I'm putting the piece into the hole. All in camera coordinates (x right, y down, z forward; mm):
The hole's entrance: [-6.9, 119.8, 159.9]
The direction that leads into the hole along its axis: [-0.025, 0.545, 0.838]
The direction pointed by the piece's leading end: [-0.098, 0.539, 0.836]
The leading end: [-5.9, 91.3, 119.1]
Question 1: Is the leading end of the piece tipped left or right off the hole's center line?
left

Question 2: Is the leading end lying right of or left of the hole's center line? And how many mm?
left, 0.2 mm

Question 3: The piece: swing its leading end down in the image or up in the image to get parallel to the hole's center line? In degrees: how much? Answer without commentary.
0°

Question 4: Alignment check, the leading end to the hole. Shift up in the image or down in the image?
down
